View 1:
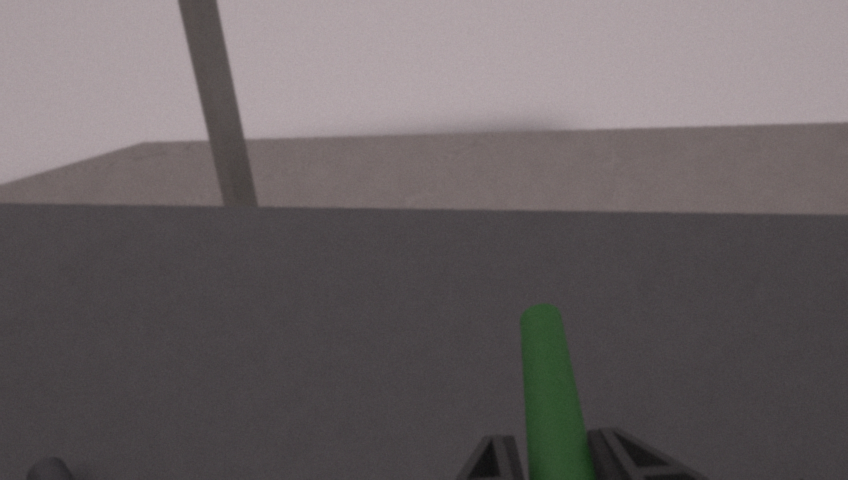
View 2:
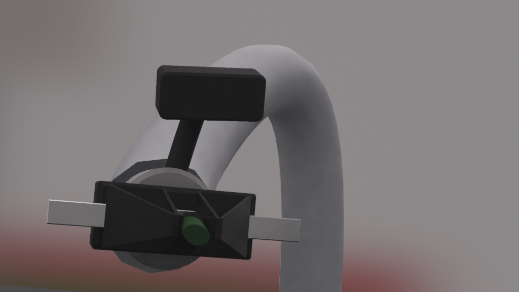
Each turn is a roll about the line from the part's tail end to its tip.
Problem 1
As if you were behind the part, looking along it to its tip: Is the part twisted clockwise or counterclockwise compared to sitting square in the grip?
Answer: counterclockwise

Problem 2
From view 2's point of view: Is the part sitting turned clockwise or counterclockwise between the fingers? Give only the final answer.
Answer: clockwise
